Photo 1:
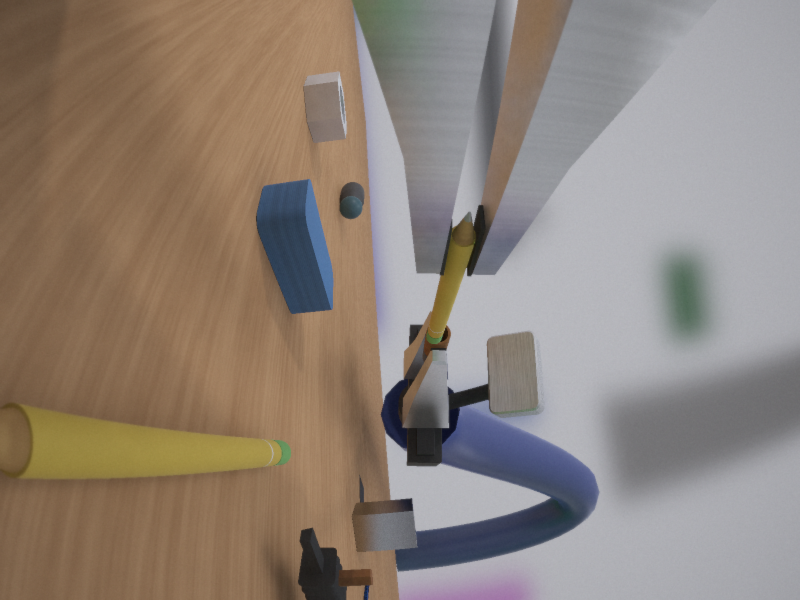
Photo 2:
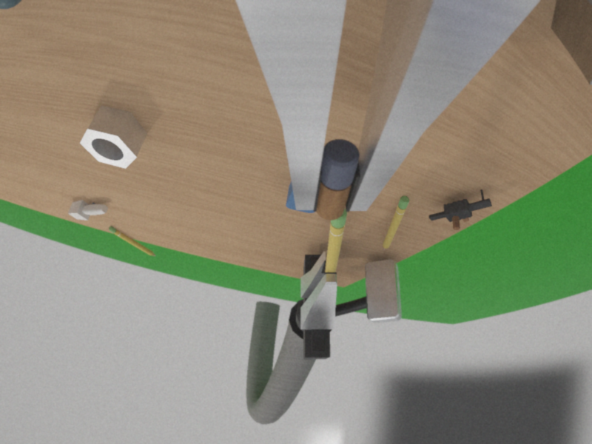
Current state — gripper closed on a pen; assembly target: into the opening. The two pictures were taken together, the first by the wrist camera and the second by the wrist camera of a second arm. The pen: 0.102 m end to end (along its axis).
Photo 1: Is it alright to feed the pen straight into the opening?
Not yet. Tilt the pen's tail end 3 degrees farther from the camera, pivoting on its leading end. Move the pen 0.002 m right and 0.006 m farther from the camera. Then push it straight in.
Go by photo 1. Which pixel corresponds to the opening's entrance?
(438, 333)
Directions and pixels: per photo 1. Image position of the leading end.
(433, 337)
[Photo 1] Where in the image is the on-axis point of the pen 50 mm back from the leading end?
(446, 295)
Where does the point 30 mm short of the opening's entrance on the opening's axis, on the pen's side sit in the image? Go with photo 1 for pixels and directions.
(444, 307)
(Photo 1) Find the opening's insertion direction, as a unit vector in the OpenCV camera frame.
[0.00, 0.43, 0.90]
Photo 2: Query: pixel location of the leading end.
(339, 212)
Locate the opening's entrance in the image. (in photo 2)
(329, 208)
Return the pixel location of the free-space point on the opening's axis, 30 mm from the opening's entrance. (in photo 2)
(323, 237)
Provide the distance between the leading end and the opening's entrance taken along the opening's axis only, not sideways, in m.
0.009 m
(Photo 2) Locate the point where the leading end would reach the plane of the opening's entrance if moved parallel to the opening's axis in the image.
(342, 202)
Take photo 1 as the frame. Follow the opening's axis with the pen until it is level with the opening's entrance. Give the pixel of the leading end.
(432, 344)
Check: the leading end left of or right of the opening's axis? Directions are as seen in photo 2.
Right
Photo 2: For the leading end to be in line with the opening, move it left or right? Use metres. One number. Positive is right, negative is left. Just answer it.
-0.005
